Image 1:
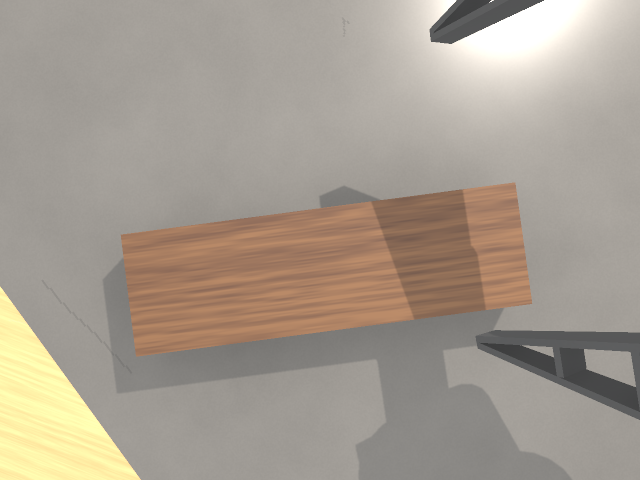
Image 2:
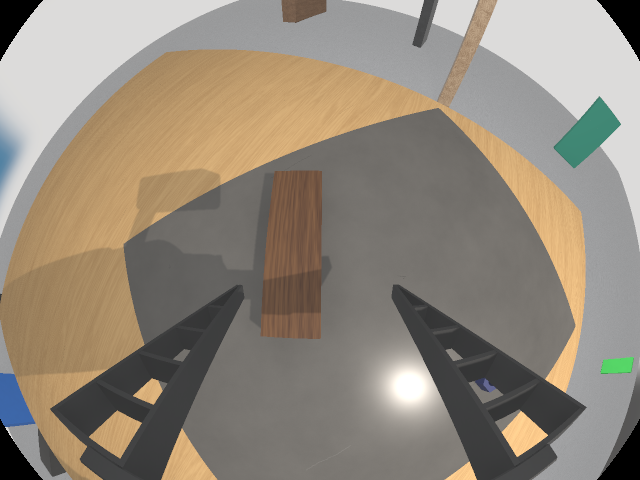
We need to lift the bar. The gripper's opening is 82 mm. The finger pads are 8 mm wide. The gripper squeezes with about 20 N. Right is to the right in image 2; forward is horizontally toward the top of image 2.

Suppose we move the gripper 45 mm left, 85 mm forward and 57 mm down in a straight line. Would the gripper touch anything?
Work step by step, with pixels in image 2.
Path of the gripper's tip: (317, 293) to (268, 204)
Height above the table: 65 mm to 9 mm
After 95 mm, a finger hits the bar at (321, 207).
Answer: Yes.
